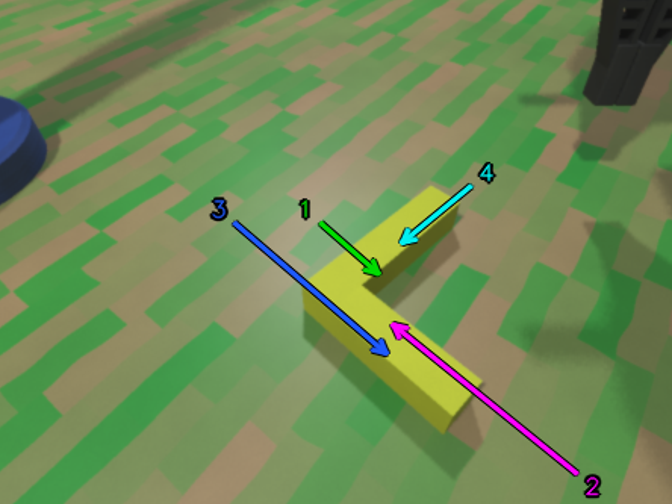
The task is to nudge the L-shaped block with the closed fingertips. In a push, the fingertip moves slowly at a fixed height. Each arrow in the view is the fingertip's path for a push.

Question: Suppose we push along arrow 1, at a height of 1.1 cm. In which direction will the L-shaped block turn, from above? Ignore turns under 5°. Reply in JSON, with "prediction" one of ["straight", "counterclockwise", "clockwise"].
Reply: {"prediction": "straight"}
